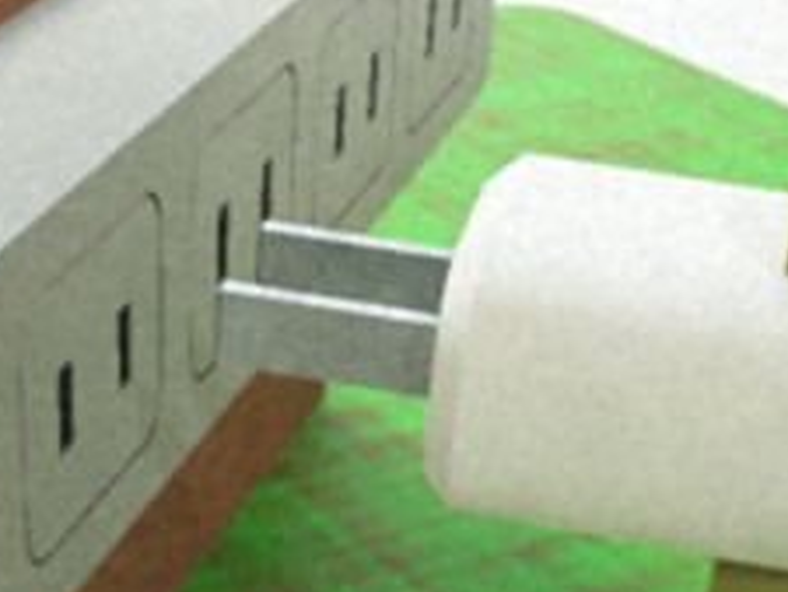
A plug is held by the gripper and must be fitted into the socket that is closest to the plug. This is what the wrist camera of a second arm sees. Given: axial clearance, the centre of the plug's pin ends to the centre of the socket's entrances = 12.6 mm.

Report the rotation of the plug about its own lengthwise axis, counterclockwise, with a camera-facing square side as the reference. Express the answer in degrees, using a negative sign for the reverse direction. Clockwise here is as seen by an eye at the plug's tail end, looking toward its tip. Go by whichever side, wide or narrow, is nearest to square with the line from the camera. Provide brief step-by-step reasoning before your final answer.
Across its tip, its midline runs from (236, 325) to (240, 253)
Square to the camera, that would run from (232, 328) to (244, 250)
So it's rolled about 25° counterclockwise
So: 25

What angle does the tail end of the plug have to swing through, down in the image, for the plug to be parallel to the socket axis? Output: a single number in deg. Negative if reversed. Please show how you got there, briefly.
Tip at (238, 289)
30 mm back along its center line: (605, 350)
If it were straight, that would be at (601, 352)
The difference has a component of 3.3 px up in the image
At about 13.11 px/mm, that's 3.3 / 13.11 = 0.3 mm
Its tail end leans asin(0.3 / 30) = 1° that way, so its tip points down in the image
So: 1

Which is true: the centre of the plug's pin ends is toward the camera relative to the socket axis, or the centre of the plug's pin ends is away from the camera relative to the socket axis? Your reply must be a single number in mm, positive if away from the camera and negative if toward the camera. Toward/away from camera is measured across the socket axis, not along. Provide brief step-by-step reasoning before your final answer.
Tip at (238, 289), socket at (96, 376)
Gap along the axis ≈ 12.6 mm
Pushed straight in, it lands at (95, 265)
Its miss has a component of 18.2 px toward the camera
Scale that way ≈ 4.37 px/mm
Offset = 18.2 / 4.37 = 4.2 mm
So: -4.2

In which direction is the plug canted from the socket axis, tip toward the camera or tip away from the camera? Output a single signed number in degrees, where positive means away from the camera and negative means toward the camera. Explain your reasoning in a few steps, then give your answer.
Tip at (238, 289)
30 mm back along its center line: (605, 350)
If it were straight, that would be at (601, 352)
The difference has a component of 4.9 px away from the camera
At about 1.75 px/mm, that's 4.9 / 1.75 = 2.8 mm
Its tail end leans asin(2.8 / 30) = 5° that way, so its tip points toward the camera
So: -5

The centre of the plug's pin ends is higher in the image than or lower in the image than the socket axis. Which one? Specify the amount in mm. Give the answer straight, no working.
higher, 9.0 mm

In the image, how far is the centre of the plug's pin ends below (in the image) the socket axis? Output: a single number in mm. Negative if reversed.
-9.0

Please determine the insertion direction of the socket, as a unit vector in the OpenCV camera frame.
[-0.94, -0.22, 0.26]

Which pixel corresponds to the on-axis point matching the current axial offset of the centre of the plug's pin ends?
(234, 402)

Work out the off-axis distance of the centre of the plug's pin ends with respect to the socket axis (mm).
10.0 mm
